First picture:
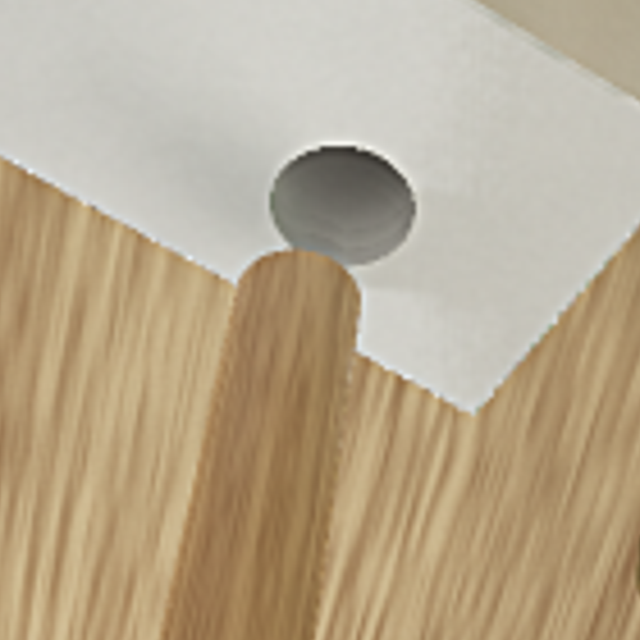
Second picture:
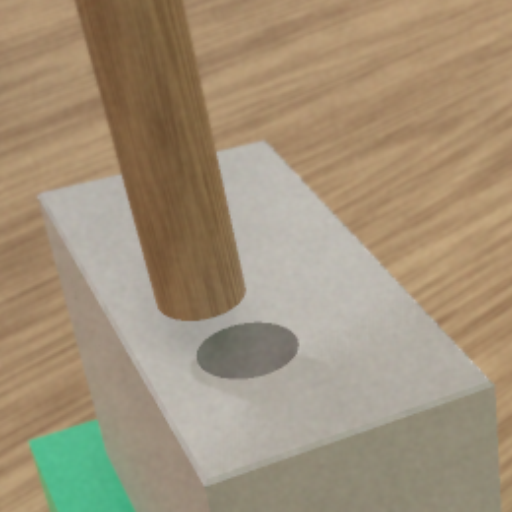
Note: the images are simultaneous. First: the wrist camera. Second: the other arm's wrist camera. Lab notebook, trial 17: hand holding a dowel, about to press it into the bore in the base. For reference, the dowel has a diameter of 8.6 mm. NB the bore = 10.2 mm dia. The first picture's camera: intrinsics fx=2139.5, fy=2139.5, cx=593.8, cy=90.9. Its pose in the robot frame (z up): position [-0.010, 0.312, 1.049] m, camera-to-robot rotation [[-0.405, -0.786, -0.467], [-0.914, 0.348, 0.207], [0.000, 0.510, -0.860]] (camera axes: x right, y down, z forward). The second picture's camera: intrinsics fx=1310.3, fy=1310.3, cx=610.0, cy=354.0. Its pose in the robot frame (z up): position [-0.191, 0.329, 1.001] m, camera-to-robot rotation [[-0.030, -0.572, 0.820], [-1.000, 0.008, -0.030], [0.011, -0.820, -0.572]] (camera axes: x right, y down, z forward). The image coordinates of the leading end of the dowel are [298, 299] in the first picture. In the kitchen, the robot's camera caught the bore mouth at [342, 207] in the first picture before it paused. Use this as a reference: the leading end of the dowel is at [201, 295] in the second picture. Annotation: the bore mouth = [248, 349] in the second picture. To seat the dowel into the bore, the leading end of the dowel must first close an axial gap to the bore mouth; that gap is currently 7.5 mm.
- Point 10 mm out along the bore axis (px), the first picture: [327, 291]
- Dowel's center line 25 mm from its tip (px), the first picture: [249, 573]
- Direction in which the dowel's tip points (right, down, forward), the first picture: [0.00, -0.55, 0.83]
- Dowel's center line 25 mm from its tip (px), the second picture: [143, 58]
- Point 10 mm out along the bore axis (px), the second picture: [233, 265]
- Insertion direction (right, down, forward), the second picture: [-0.01, 0.82, 0.57]
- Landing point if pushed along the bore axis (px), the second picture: [213, 357]
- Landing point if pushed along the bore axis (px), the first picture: [311, 236]
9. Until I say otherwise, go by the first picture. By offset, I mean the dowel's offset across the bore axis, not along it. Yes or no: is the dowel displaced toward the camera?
No
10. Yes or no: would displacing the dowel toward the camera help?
Yes
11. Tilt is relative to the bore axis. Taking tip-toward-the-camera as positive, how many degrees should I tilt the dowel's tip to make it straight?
-3 degrees
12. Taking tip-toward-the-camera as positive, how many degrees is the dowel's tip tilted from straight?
3 degrees
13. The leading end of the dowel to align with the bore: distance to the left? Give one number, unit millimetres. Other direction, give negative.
-1.8
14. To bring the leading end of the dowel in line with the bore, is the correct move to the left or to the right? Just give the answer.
Right
